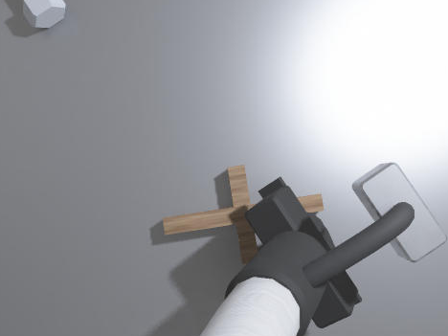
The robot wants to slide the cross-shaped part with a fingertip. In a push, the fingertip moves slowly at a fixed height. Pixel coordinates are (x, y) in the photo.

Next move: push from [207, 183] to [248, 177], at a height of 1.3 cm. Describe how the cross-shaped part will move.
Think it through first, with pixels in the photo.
In the photo, it goes mostly right.
The center of mass is at [243, 214].
The push's line passes above the center of mass.
Pushing right, above the center of mass, turns it clockwise.
Answer: It slides, and turns clockwise by about 20° (seen from above).
